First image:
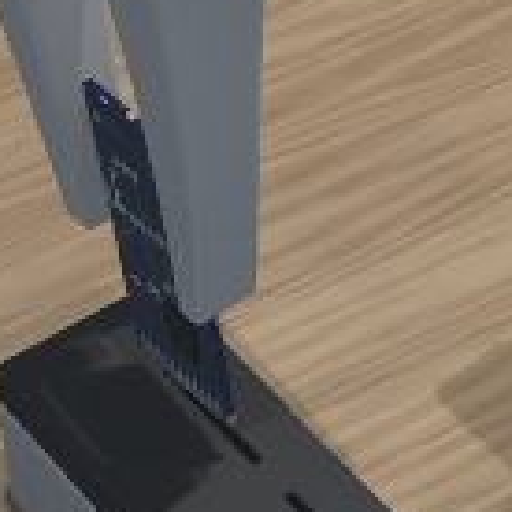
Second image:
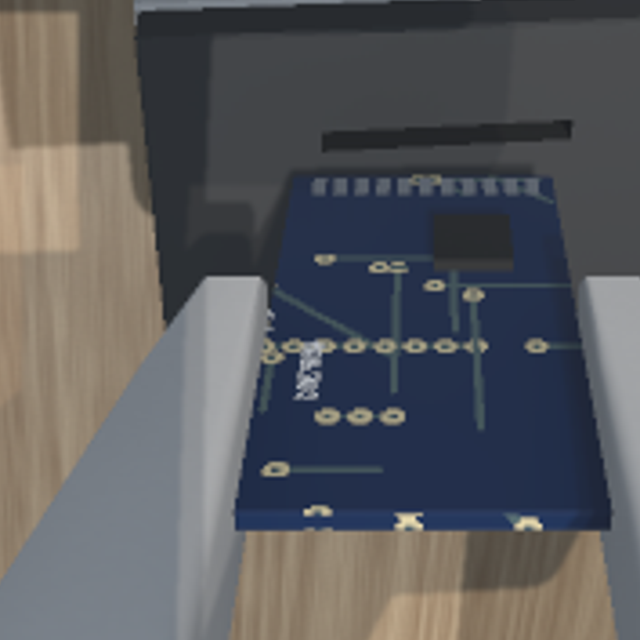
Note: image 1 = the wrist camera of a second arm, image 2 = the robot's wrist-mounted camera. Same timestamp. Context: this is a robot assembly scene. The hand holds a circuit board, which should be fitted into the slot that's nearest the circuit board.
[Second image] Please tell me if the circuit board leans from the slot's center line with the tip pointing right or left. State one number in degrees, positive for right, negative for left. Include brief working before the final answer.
Tip at (423, 183)
50 mm back along its center line: (423, 516)
If it were straight, that would be at (522, 483)
The difference has a component of 104.5 px left
At about 15.35 px/mm, that's 104.5 / 15.35 = 6.8 mm
Its tail end leans asin(6.8 / 50) = 8° that way, so its tip points right
So: 8

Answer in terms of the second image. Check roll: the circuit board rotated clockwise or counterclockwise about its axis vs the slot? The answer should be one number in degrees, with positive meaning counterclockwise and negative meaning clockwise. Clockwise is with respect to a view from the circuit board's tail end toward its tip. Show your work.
Across its tip, its midline runs from (294, 183) to (551, 183)
Matched to the slot, that would run from (294, 183) to (551, 183)
So it's rolled about 0°
So: 0

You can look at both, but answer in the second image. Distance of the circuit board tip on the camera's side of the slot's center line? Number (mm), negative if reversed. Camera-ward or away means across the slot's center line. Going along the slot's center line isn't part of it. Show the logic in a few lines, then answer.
The second image: tip at (423, 183), slot at (448, 135)
The first image: tip at (186, 383), slot at (211, 413)
Let g be the gap along the axis, d the offset away from the second image's camera, and s the offset to the right in the second image
s ≈ -3.9 mm
In the second image it looks 3.2 mm out along the axis: 0.38 g + 0.92 d + 0.03 s = 3.2
In the first image it looks 4.9 mm out along the axis: 0.65 g - 0.62 d - 0.45 s = 4.9
Solving: g = 5.9 mm, d = 1.2 mm
So: -1.2

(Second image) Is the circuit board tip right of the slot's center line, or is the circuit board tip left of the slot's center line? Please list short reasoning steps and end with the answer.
Tip at (423, 183), slot at (448, 135)
Gap along the axis ≈ 6.0 mm
Pushed straight in, it lands at (415, 159)
Its miss has a component of 39.1 px left
Scale that way ≈ 10.11 px/mm
Offset = 39.1 / 10.11 = 3.9 mm
So: Left

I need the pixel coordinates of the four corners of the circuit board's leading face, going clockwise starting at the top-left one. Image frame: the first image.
(138, 345), (146, 341), (236, 421), (227, 426)

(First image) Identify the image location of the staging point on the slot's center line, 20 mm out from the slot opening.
(209, 327)

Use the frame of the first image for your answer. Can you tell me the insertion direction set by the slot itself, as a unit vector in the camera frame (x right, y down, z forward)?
[-0.01, 0.53, 0.85]

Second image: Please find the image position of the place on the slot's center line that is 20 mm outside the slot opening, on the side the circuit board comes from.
(481, 219)

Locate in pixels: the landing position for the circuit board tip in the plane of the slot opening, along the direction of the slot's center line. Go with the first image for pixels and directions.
(187, 407)

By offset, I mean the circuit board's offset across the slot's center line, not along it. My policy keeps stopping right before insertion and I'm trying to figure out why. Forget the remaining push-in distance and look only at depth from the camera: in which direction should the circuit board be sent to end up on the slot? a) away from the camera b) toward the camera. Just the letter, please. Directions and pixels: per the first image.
b
